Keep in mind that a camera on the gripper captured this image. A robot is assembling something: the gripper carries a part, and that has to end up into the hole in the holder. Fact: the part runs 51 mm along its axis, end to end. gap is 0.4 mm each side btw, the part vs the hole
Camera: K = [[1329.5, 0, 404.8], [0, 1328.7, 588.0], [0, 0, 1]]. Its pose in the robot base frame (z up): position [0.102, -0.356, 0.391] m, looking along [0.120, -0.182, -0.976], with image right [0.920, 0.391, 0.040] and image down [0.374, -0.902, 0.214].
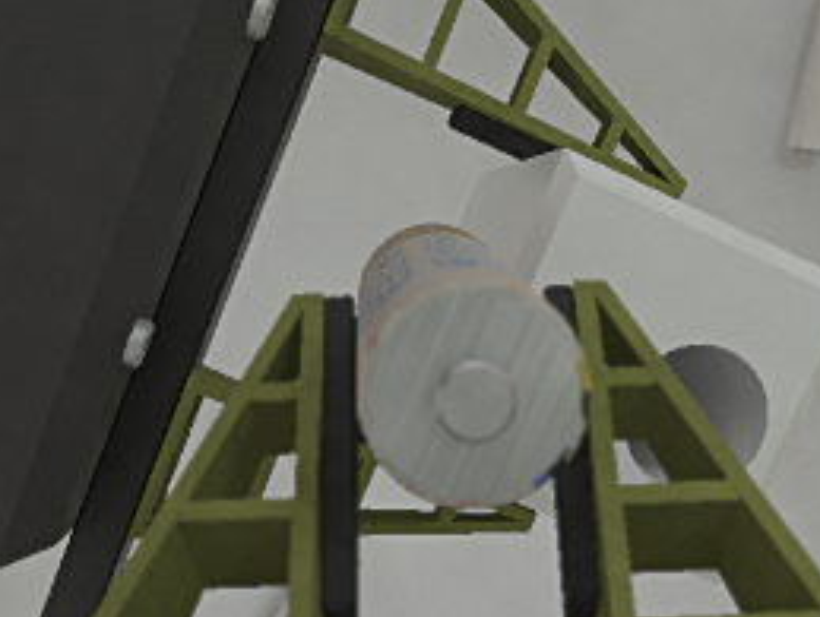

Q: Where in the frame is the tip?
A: (431, 299)
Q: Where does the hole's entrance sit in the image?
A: (696, 419)
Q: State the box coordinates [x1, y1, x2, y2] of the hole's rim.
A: [623, 344, 768, 492]
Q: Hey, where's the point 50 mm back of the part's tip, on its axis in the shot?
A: (474, 399)
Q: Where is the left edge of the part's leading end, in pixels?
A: (357, 299)
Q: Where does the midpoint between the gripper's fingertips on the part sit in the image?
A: (448, 307)
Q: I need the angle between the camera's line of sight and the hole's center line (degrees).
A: 19 degrees
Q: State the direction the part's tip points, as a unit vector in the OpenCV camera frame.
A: [-0.03, -0.33, 0.94]
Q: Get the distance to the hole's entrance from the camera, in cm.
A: 13.9 cm
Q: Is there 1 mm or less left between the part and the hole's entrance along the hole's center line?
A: yes
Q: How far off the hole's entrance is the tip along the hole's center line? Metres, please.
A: 0.001 m
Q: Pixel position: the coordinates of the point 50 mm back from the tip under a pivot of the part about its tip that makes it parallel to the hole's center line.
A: (526, 336)
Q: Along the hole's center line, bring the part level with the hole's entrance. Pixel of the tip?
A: (430, 299)
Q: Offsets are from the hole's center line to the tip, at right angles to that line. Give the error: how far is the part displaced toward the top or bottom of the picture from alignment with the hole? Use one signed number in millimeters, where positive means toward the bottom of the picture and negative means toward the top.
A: -12 mm
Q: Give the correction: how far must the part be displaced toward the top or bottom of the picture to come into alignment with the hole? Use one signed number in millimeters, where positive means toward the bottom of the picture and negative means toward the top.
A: +12 mm
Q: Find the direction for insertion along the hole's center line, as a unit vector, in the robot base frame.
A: [-0.07, 0.02, -1.00]
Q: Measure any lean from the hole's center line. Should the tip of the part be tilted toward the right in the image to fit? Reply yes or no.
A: no
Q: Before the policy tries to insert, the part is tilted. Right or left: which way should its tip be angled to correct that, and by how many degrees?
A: Left, 4 degrees
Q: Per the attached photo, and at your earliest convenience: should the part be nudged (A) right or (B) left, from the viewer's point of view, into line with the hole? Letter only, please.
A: A
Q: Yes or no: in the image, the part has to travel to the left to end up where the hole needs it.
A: No
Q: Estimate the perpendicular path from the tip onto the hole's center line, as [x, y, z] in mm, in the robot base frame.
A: [29.6, -0.3, -2.0]
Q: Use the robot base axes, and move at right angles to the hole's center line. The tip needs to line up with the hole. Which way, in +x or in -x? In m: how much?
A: +x, 0.030 m
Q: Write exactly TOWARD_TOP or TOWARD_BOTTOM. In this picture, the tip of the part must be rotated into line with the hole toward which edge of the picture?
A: TOWARD_BOTTOM
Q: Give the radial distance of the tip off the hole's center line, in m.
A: 0.030 m
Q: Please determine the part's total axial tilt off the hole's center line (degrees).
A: 6 degrees
